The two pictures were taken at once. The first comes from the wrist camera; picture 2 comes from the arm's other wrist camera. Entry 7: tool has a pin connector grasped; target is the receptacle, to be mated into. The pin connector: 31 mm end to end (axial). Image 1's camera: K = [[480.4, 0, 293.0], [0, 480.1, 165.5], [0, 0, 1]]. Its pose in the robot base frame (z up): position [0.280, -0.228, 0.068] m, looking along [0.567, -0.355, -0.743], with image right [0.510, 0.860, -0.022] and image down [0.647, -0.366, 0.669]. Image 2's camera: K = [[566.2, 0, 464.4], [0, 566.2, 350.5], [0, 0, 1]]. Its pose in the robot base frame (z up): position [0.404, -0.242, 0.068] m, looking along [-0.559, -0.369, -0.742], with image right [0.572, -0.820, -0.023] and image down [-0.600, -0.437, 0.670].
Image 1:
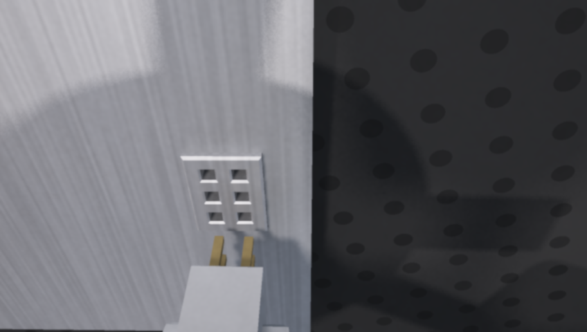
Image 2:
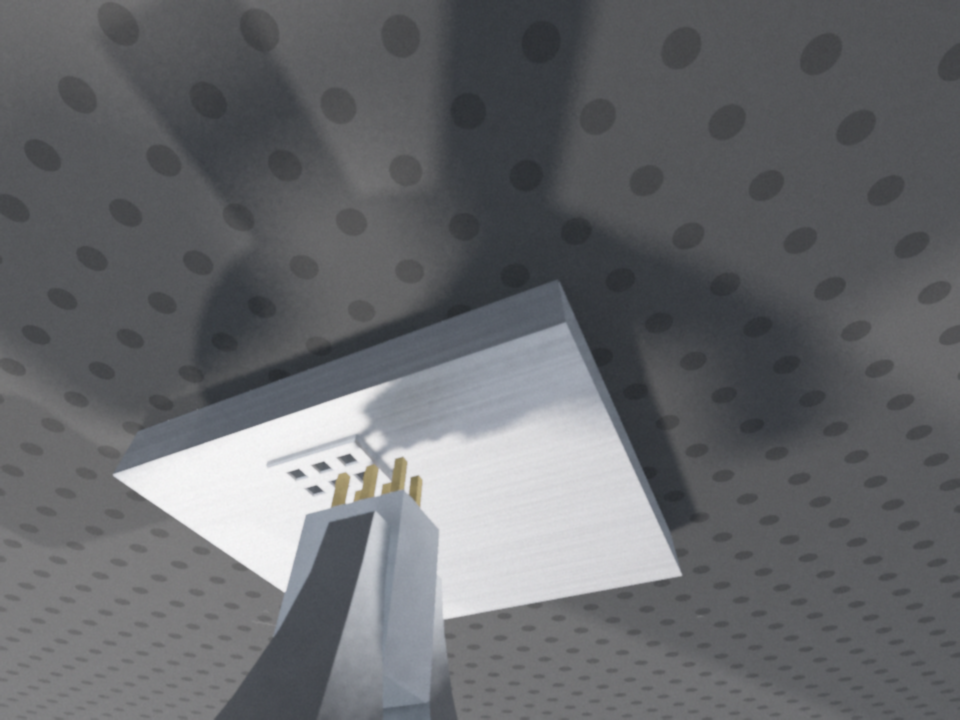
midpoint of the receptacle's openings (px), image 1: (226, 197)
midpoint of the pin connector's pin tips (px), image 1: (236, 257)
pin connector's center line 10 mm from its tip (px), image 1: (229, 306)
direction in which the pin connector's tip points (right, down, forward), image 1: [0.02, -0.67, 0.74]
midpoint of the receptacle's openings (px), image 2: (330, 475)
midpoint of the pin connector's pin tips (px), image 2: (380, 476)
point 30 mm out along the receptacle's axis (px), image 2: (285, 668)
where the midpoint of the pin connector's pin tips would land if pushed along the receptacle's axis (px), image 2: (383, 456)
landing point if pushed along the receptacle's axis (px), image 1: (238, 239)
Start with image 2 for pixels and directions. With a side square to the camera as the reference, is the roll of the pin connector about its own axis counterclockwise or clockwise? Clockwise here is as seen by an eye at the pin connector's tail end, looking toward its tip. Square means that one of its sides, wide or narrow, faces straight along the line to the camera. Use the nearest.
counterclockwise
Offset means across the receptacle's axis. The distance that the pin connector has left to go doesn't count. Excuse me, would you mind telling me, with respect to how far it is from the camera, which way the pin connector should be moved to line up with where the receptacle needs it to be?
Farther from the camera
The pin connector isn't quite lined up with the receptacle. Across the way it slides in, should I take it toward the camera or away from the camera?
away
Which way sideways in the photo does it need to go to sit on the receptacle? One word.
left
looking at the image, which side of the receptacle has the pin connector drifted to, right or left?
right
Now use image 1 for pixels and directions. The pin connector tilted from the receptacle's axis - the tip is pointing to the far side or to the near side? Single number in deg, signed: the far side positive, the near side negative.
0.0
